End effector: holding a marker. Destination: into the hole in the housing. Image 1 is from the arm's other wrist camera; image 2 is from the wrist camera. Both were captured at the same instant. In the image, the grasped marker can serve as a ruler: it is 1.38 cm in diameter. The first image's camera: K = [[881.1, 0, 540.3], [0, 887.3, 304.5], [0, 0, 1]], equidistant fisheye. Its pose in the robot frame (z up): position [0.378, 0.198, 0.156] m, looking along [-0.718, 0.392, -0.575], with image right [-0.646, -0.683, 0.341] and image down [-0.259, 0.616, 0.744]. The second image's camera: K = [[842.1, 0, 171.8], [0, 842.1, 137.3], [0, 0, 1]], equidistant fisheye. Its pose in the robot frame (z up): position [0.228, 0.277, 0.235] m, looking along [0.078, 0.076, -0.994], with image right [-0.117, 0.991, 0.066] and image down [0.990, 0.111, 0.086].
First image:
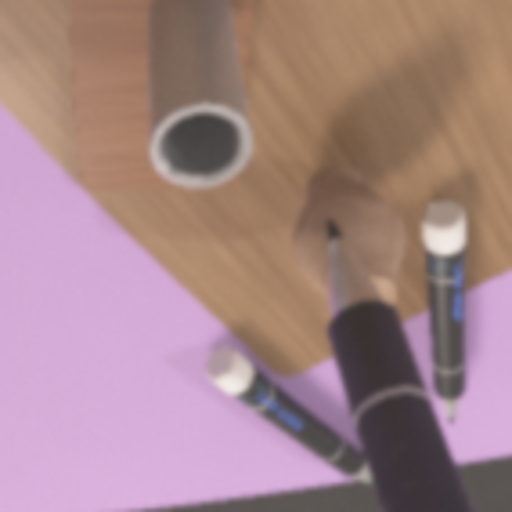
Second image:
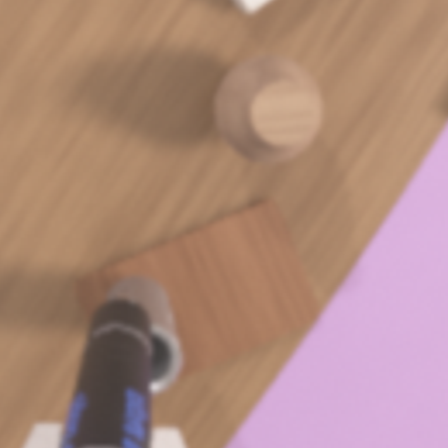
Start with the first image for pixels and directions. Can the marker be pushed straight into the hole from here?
No. Swing the marker's back end 2 degrees away from the camera, pivoting on its leading end. Move the marker 23 mm left and 10 mm towards the camera. Then guide it straight in.
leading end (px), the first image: (330, 221)
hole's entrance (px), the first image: (201, 148)
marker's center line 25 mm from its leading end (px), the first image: (358, 310)
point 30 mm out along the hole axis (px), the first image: (214, 251)
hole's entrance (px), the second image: (142, 360)
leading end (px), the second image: (124, 293)
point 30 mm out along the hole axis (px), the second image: (146, 401)
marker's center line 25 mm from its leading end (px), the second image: (121, 322)
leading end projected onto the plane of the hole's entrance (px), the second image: (124, 275)
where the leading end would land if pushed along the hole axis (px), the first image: (315, 163)
